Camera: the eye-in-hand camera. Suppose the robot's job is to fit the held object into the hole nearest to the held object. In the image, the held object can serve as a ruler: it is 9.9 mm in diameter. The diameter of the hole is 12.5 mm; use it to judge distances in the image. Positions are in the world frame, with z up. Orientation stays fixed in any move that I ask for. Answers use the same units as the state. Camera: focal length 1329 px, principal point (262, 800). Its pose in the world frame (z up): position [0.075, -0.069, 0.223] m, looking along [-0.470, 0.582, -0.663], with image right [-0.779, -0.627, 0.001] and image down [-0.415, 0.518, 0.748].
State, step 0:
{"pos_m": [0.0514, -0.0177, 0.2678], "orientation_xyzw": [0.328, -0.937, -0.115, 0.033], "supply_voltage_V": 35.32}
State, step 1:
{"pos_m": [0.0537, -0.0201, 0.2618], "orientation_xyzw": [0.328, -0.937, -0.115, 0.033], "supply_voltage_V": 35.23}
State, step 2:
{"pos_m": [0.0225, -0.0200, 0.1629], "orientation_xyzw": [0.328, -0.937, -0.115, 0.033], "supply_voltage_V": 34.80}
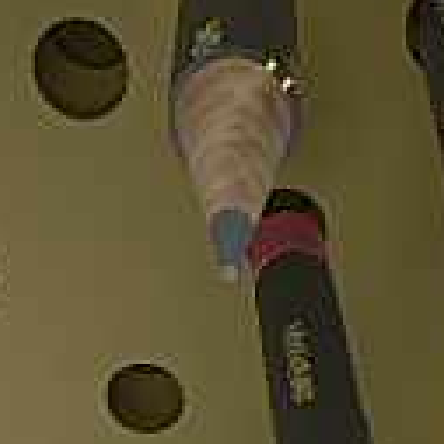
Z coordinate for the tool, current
0.1629
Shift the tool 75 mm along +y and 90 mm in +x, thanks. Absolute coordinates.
[0.1125, 0.0550, 0.1629]
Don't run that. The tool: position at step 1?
[0.0537, -0.0201, 0.2618]
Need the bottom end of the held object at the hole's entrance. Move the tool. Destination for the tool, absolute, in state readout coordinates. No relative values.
[0.0194, -0.0160, 0.1480]
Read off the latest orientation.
[0.328, -0.937, -0.115, 0.033]
